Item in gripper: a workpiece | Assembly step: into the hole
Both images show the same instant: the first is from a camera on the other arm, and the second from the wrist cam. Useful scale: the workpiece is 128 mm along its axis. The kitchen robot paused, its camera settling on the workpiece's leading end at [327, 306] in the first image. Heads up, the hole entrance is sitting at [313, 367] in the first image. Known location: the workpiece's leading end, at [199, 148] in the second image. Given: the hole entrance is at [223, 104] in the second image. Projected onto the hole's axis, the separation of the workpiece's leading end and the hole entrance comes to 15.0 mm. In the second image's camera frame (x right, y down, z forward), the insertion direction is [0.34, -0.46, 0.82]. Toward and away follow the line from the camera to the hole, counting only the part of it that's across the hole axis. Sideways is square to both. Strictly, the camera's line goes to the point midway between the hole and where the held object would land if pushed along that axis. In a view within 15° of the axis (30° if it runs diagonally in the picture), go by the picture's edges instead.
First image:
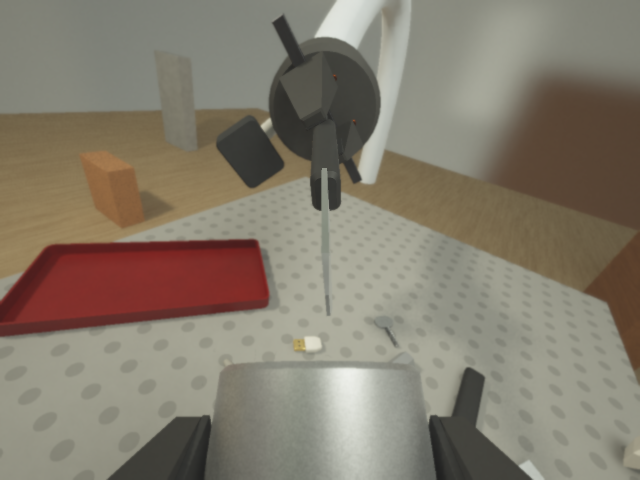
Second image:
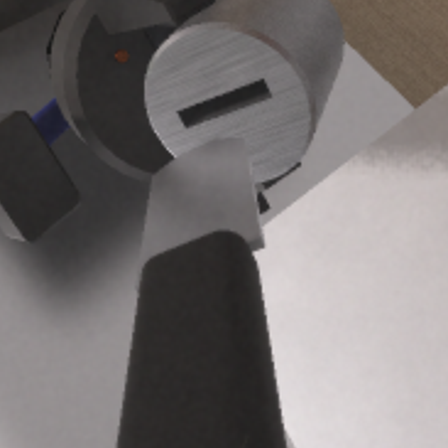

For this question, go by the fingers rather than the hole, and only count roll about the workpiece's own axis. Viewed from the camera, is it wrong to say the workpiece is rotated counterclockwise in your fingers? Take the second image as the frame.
No

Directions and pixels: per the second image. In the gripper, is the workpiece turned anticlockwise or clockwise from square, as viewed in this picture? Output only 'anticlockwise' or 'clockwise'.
anticlockwise

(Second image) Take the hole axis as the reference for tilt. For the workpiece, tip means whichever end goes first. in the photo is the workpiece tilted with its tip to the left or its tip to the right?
left

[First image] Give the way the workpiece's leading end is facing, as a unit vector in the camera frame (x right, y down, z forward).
[-0.01, 0.65, -0.76]

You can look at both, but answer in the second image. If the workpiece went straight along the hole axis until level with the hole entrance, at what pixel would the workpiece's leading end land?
[216, 120]

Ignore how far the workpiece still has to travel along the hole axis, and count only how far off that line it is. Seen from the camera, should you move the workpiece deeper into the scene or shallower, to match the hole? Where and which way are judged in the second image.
Shallower

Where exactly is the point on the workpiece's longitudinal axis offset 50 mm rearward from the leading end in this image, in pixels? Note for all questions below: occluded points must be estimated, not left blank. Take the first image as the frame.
[326, 204]

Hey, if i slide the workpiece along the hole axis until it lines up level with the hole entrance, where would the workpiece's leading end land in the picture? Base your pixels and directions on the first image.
[328, 366]

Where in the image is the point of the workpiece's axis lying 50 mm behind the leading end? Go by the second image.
[199, 246]

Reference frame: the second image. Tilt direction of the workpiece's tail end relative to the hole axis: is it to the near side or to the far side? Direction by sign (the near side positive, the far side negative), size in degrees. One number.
18

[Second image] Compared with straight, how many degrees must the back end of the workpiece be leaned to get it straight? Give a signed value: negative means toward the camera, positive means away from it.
+18°

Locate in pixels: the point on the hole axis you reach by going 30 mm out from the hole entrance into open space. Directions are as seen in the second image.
[185, 162]

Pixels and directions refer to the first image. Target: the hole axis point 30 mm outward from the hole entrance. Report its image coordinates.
[314, 261]

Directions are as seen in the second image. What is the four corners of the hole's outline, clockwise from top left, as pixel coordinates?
[176, 111], [263, 78], [273, 97], [186, 128]

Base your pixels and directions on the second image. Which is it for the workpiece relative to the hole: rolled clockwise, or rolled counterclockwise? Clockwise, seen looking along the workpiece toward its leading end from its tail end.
Clockwise

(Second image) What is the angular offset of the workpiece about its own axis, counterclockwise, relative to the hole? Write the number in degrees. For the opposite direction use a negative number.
-4
